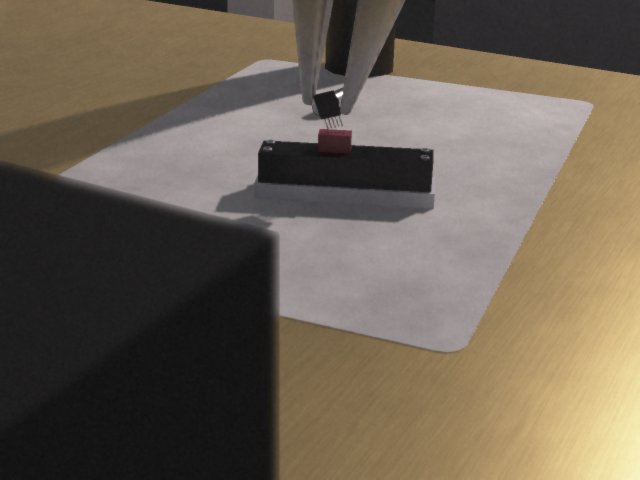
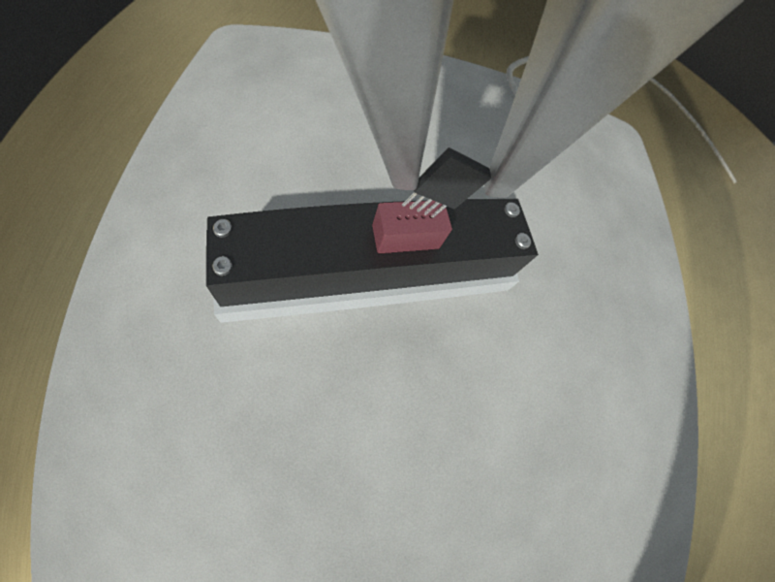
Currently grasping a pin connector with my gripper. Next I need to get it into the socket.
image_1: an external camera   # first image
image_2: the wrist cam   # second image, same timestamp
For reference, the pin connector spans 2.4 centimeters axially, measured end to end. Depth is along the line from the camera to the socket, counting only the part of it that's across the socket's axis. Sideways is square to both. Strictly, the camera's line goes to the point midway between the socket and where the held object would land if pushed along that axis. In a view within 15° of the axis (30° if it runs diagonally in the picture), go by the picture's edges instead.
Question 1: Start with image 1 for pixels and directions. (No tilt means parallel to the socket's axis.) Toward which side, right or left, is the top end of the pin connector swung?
left
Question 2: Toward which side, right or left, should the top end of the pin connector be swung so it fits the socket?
right
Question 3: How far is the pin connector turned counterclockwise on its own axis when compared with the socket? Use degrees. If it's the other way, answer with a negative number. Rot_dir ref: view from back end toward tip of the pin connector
-12
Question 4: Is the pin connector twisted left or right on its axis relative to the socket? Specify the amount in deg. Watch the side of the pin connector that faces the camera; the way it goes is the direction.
12° left
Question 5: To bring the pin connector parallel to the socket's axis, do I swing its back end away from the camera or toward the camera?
Toward
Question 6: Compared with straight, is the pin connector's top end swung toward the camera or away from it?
The top end is swung away from the camera.
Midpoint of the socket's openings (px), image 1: (335, 132)
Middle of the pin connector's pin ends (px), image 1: (335, 127)
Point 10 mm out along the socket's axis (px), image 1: (335, 117)
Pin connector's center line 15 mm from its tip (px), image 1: (327, 106)
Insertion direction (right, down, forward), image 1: [-0.02, 0.90, 0.44]
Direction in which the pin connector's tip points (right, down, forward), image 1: [0.32, 0.87, 0.38]
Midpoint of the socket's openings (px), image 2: (415, 216)
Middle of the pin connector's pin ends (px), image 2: (418, 210)
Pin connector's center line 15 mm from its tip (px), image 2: (450, 181)
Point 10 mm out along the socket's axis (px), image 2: (424, 198)
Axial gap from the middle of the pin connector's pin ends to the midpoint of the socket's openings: 3.4 mm
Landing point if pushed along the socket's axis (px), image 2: (415, 216)
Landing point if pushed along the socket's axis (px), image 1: (335, 132)
